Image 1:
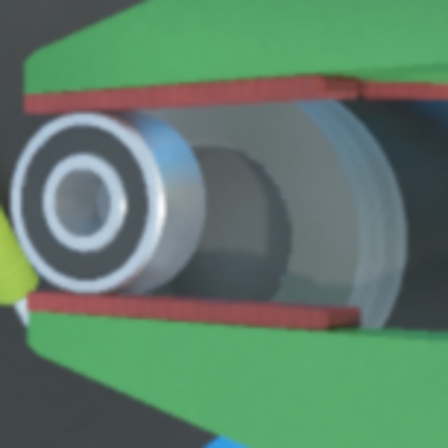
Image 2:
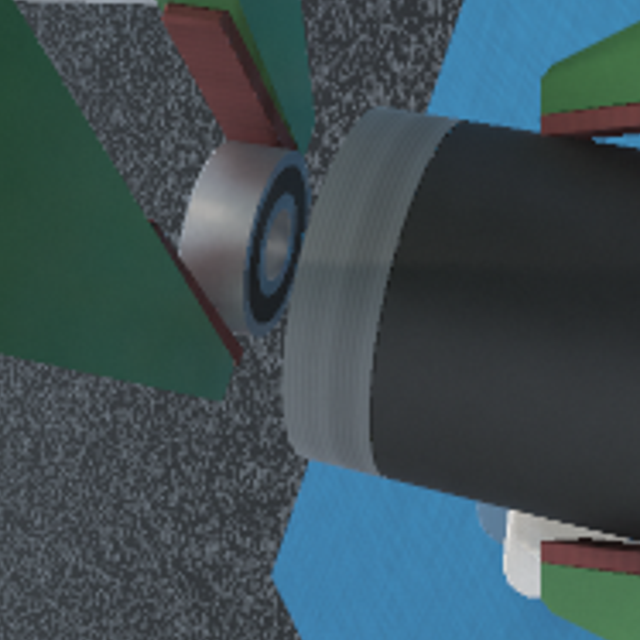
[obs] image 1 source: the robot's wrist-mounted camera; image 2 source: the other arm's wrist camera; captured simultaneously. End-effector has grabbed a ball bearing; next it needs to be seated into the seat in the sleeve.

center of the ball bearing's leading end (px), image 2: (277, 244)
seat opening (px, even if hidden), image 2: (347, 284)
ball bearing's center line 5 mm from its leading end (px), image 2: (222, 234)
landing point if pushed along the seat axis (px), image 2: (364, 262)
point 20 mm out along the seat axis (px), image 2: (122, 238)
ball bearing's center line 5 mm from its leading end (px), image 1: (88, 202)
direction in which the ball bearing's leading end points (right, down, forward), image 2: [0.87, 0.21, -0.45]
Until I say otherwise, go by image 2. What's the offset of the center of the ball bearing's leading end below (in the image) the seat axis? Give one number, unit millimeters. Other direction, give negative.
-2.0
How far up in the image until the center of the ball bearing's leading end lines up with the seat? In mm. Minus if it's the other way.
-2.0
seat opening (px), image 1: (204, 235)
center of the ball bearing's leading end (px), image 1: (125, 201)
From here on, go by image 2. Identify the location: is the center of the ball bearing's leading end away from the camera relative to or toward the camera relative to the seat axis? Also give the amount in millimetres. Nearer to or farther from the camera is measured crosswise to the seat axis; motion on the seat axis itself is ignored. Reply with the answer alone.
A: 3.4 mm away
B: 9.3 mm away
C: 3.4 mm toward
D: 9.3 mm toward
A
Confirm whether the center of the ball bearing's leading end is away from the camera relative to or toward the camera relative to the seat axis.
away
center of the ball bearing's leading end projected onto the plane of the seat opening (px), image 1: (179, 201)
